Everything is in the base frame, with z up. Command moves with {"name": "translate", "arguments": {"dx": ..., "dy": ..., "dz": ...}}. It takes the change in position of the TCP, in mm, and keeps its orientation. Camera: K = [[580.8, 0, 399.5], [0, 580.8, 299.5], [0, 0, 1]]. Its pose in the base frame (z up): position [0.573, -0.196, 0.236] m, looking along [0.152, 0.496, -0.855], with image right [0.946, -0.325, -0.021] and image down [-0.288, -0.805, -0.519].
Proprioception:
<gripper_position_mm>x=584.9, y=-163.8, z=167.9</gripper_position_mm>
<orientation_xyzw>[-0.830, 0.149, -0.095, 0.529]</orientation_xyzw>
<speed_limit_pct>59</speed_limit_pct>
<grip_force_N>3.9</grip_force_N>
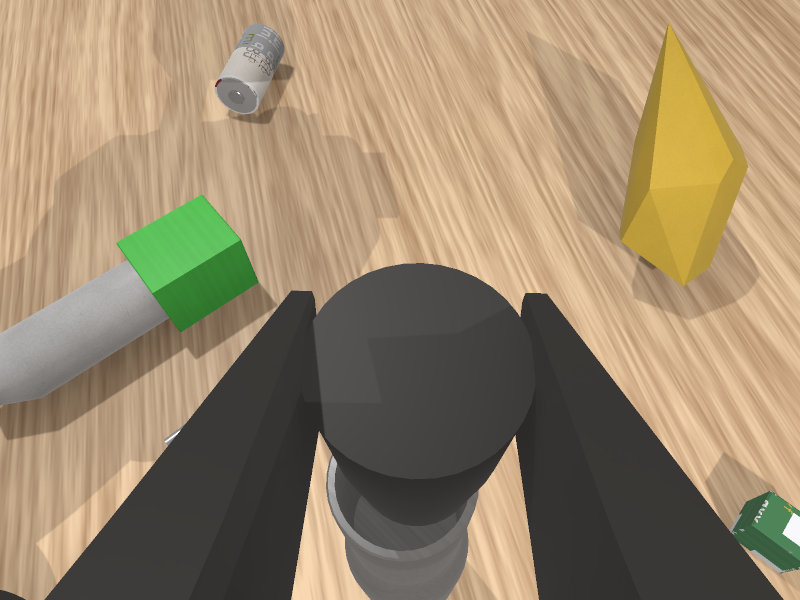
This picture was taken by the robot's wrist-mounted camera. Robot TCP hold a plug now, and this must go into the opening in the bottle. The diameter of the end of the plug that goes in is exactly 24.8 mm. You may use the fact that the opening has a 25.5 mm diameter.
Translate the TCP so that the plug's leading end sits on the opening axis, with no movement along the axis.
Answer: {"name": "translate", "arguments": {"dx": -2.4, "dy": 1.0, "dz": 0.0}}
